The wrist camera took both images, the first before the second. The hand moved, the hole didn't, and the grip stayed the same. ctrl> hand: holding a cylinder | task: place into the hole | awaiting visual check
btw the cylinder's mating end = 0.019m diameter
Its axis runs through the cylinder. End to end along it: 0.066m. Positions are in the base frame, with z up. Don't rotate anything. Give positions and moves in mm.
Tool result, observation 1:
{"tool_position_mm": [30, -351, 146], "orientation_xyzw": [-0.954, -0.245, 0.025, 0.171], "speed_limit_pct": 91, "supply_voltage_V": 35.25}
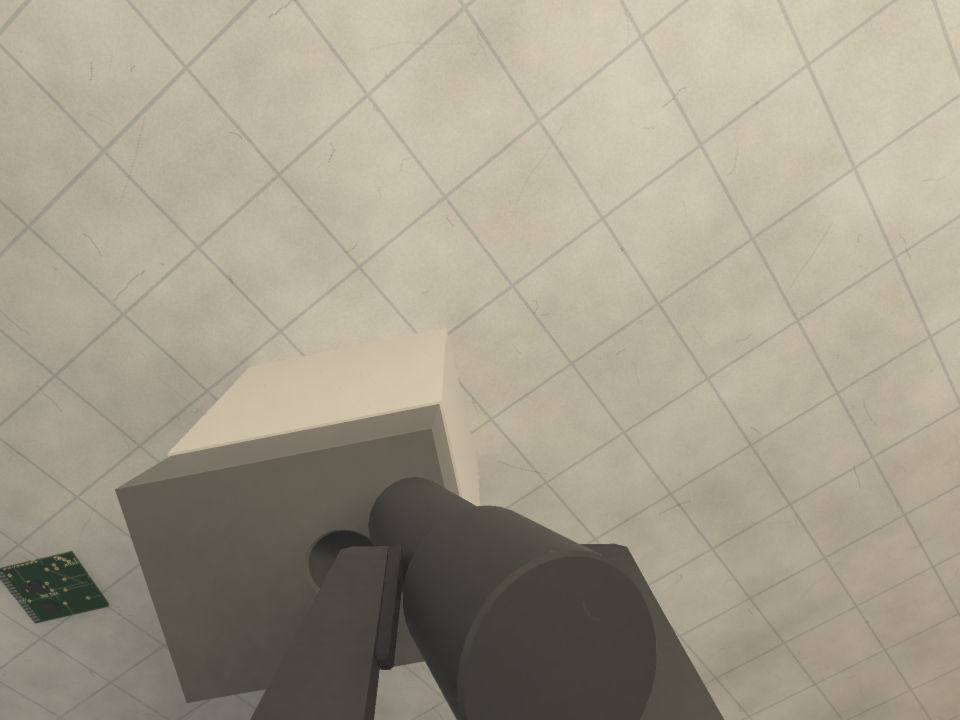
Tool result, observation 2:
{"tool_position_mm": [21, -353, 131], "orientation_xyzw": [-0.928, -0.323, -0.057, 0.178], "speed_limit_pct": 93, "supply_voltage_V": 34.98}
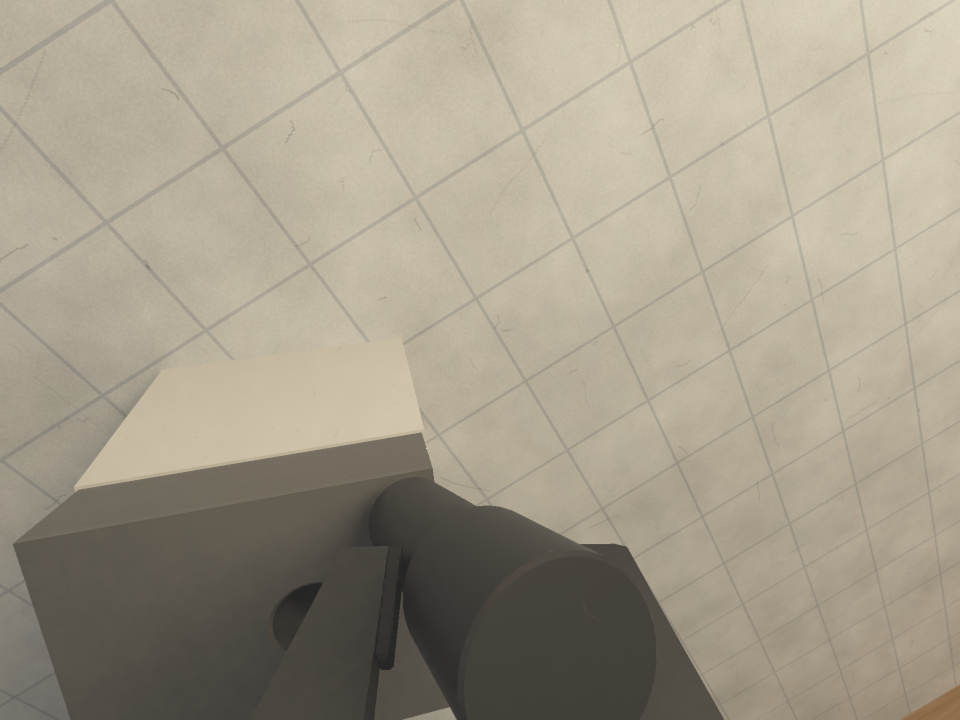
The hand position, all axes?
[21, -353, 131]
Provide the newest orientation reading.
[-0.928, -0.323, -0.057, 0.178]
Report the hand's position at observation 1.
[30, -351, 146]
